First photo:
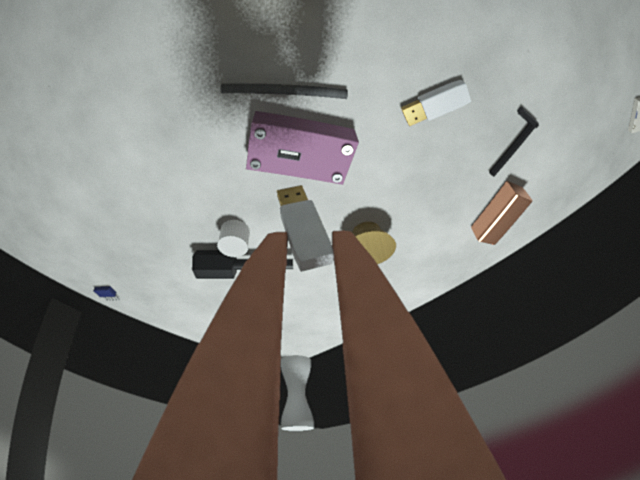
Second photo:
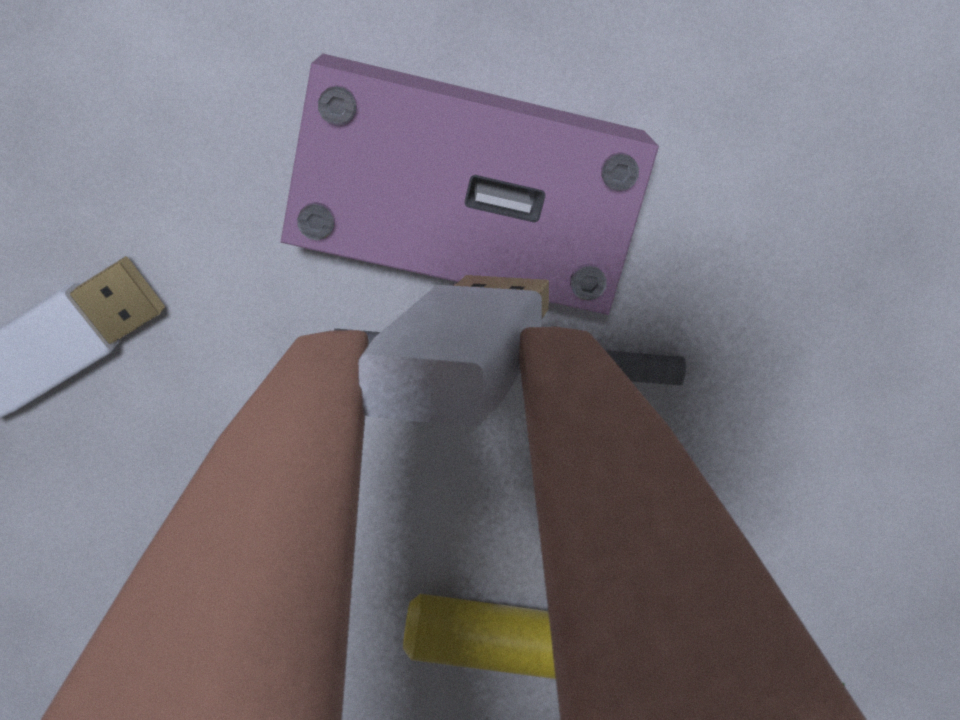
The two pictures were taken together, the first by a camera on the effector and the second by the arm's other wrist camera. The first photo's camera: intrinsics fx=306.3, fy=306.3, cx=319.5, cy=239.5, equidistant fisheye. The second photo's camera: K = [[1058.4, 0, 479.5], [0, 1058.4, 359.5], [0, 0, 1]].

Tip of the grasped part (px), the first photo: (289, 190)
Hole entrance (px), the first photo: (289, 155)
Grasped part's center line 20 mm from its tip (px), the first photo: (301, 221)
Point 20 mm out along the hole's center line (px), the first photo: (288, 175)
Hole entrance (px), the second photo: (504, 198)
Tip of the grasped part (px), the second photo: (506, 292)
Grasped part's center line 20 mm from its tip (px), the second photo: (471, 332)
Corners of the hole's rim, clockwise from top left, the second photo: (472, 176), (544, 192), (536, 220), (465, 204)
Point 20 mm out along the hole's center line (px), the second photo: (509, 228)
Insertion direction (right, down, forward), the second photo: [-0.02, -0.37, 0.93]
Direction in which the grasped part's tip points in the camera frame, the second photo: [0.24, -0.30, 0.92]
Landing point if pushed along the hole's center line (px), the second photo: (497, 223)
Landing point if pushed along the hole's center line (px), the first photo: (290, 148)

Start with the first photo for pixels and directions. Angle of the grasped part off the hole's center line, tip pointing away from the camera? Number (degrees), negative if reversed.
-3

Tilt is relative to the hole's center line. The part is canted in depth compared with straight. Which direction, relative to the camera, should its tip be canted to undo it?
Away from the camera

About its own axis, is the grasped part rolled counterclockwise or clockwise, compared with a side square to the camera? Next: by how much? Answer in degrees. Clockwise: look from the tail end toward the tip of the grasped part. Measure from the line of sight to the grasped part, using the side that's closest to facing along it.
13° clockwise

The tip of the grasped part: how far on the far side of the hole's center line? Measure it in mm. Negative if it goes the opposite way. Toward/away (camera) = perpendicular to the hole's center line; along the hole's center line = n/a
-4.4

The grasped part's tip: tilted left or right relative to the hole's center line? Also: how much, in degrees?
15° left

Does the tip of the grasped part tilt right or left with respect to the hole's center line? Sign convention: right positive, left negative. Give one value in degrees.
-15

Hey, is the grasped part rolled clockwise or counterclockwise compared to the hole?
Counterclockwise

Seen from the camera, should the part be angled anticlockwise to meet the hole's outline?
No

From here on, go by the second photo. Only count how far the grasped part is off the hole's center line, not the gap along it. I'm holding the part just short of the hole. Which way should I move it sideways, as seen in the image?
Right.

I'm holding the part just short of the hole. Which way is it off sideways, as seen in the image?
Left.
